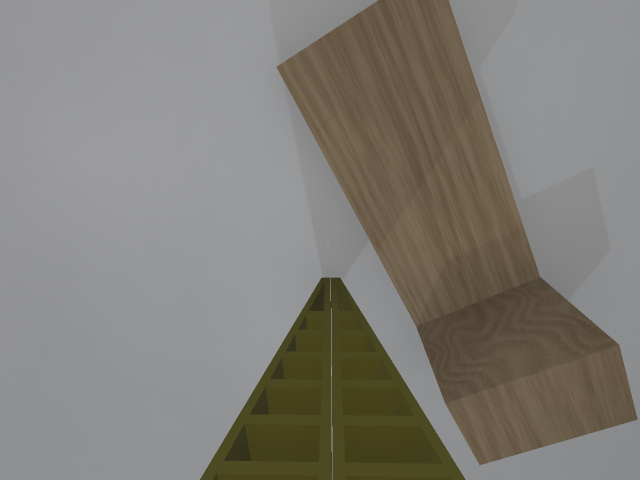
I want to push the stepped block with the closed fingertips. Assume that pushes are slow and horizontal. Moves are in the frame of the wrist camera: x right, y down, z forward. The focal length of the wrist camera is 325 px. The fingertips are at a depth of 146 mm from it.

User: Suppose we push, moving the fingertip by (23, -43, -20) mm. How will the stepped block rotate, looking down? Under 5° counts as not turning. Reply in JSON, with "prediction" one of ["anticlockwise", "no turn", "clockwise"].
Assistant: {"prediction": "clockwise"}

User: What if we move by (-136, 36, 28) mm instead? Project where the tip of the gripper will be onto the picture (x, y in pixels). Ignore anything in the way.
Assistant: (73, 349)

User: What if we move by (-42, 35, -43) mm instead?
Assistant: (201, 421)

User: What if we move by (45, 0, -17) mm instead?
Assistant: (445, 296)

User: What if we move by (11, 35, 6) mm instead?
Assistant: (354, 361)
